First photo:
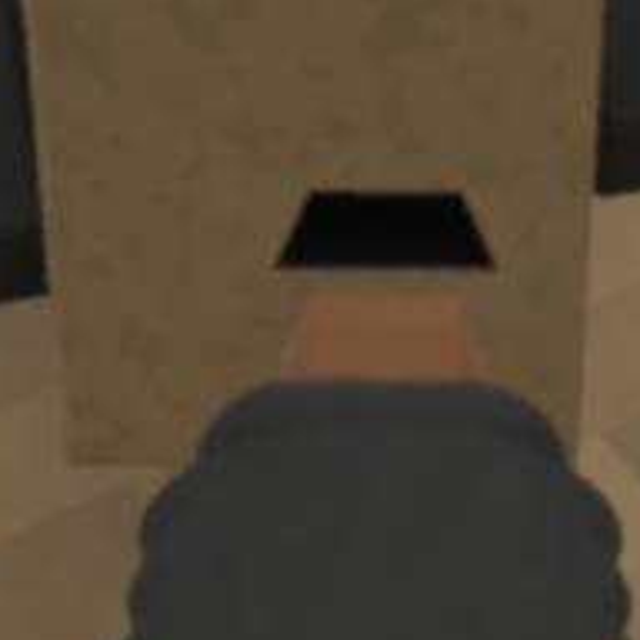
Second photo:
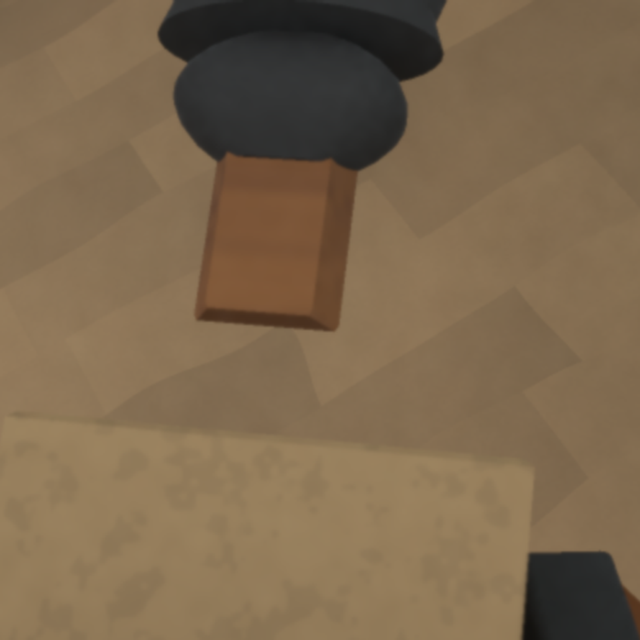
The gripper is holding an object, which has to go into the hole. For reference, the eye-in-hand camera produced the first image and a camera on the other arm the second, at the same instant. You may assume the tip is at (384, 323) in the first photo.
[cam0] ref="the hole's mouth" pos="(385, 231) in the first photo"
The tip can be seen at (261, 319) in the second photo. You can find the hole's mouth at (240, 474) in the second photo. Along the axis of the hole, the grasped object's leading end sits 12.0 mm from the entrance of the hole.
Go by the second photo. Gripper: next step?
It's lined up and straight, so push it straight in.
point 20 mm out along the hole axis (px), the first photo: (383, 392)
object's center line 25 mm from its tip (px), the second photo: (302, 23)
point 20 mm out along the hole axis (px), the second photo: (274, 220)
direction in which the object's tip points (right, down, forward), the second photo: [-0.12, 0.97, -0.23]
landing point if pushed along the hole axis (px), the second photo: (240, 474)
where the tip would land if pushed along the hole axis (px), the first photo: (385, 231)
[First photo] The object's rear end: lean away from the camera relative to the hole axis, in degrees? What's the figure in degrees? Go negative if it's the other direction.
0
